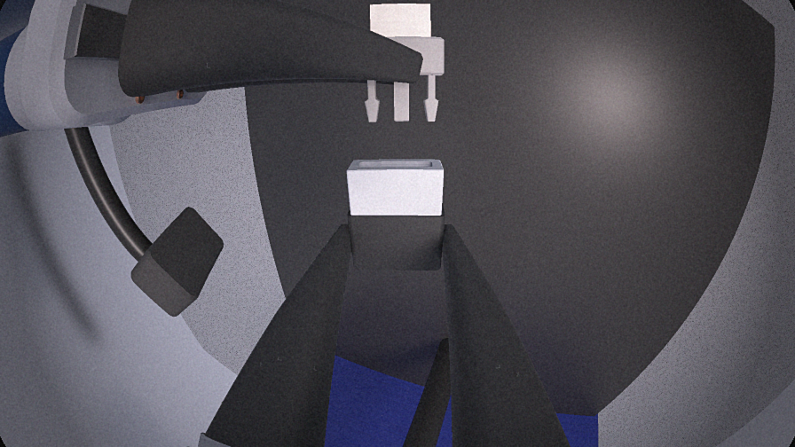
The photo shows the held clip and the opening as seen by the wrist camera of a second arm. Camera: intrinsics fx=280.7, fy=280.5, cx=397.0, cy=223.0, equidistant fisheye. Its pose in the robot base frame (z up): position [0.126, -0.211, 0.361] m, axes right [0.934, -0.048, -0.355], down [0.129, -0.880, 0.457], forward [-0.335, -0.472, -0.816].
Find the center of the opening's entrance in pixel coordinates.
(395, 164)

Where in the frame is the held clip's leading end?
(401, 120)

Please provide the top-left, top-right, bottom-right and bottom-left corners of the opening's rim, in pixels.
(360, 162), (431, 161), (433, 166), (357, 167)

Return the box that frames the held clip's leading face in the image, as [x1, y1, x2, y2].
[368, 119, 434, 122]

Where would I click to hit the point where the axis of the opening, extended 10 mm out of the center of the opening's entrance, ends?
(395, 140)

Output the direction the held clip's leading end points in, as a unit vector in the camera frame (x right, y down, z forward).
[0.01, 0.89, 0.46]

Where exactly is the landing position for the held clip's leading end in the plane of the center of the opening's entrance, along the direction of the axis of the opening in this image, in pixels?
(402, 161)

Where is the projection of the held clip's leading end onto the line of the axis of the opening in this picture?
(394, 121)

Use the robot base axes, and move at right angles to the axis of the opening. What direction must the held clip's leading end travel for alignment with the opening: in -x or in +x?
-x

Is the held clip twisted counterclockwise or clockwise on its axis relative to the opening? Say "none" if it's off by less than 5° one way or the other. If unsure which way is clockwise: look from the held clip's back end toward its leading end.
none

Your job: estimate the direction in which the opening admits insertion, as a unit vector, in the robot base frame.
[-0.03, -1.00, 0.00]

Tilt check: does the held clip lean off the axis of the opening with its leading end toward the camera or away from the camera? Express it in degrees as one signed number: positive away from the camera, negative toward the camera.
-1

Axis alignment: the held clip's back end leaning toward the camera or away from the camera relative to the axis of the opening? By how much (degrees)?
Away, 1°

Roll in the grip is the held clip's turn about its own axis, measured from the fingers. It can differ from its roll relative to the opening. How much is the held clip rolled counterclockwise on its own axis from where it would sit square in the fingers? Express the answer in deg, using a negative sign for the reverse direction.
-15

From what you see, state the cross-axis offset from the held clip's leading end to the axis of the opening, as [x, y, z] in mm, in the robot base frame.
[-1.3, 0.0, 4.7]

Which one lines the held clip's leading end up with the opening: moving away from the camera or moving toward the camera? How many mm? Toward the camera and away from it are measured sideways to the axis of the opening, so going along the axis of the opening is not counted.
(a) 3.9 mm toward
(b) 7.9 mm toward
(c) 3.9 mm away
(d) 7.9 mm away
a

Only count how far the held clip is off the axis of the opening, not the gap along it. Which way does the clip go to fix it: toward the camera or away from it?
Toward the camera, 3.9 mm.

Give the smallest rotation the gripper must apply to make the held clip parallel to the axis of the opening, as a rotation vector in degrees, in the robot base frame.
[1, 0, 0]

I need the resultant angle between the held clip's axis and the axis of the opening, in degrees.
1°
